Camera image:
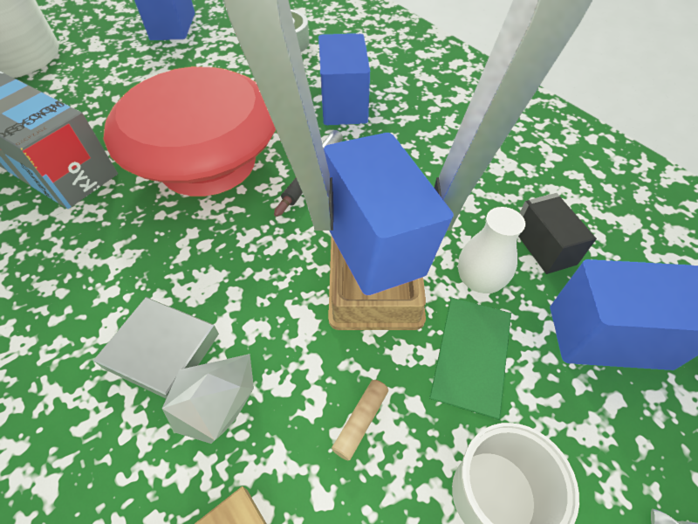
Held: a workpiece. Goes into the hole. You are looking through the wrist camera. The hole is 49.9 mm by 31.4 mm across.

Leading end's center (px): [371, 241]
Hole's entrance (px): [376, 251]
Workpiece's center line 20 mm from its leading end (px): [379, 208]
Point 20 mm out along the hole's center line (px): [378, 221]
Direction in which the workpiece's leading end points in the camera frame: [-0.11, 0.58, 0.81]
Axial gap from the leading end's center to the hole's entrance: 14.0 mm
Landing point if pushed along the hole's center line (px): [370, 260]

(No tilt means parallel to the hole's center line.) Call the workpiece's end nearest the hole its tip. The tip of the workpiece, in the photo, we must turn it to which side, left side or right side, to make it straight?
right

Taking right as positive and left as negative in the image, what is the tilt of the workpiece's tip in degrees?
-6.2°

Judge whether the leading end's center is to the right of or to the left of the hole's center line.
Left

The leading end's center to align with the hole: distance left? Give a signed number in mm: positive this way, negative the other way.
-2.6

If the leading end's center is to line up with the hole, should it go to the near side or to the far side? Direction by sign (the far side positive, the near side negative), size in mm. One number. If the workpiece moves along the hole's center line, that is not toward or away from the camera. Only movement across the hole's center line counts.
5.9

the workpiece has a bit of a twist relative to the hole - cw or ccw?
ccw

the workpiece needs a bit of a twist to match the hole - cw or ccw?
cw

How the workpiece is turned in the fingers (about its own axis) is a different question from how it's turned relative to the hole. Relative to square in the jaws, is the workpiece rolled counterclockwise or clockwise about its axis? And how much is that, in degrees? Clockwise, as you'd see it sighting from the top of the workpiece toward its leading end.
Counterclockwise, 24.8 deg

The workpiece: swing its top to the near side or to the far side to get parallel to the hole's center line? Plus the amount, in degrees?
Near side, 0.6 deg
